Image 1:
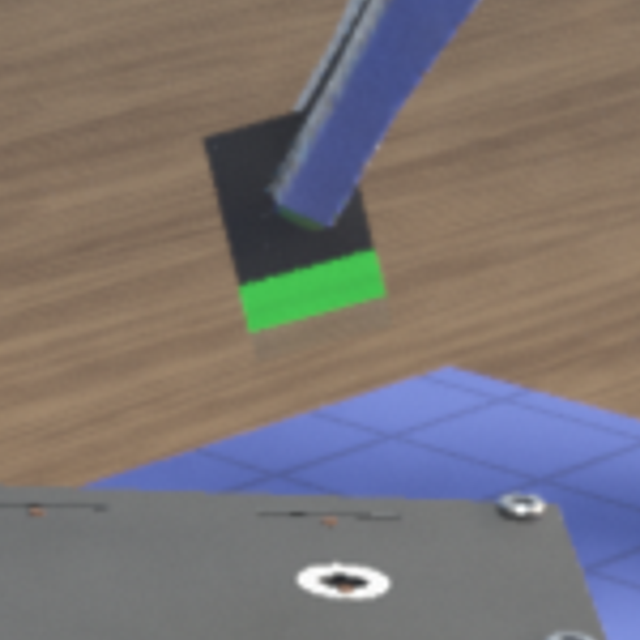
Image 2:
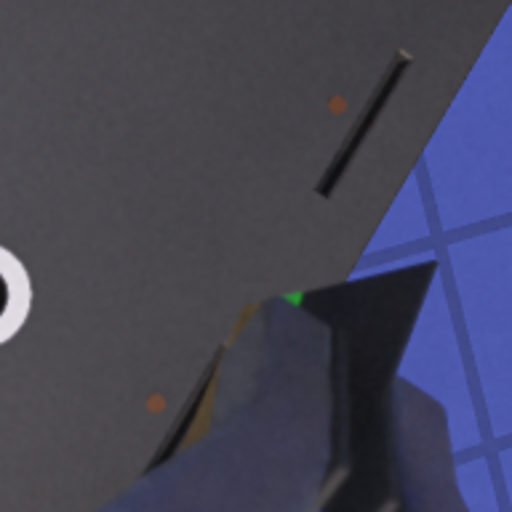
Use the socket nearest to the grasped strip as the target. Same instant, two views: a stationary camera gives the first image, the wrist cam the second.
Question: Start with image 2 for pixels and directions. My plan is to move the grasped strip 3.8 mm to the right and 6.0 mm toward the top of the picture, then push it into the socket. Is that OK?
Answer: No. That move goes the wrong way. Tilt the grasped strip's back end 16° to the left and 10° toward the bottom of the picture, pivoting on its tip. Move the grasped strip 3.8 mm to the right and 6.0 mm toward the bottom of the picture. Then slide it straight in.

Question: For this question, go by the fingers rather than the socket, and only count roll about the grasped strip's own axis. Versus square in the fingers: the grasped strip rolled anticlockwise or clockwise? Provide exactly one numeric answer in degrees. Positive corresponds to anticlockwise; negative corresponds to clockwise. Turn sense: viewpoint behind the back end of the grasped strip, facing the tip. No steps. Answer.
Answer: 7
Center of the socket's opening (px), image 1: (327, 513)
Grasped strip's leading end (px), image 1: (324, 343)
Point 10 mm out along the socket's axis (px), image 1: (334, 441)
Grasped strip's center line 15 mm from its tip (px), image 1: (297, 230)
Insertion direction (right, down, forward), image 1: [0.00, 0.90, 0.43]
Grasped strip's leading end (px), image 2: (211, 388)
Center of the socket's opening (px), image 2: (185, 421)
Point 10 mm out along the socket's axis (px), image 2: (209, 431)
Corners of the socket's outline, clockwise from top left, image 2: (223, 343), (235, 351), (146, 499), (133, 492)
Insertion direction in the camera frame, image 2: [-0.36, 0.00, 0.93]
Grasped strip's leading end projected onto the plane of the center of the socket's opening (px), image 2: (150, 367)
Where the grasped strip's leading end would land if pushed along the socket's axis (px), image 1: (308, 529)
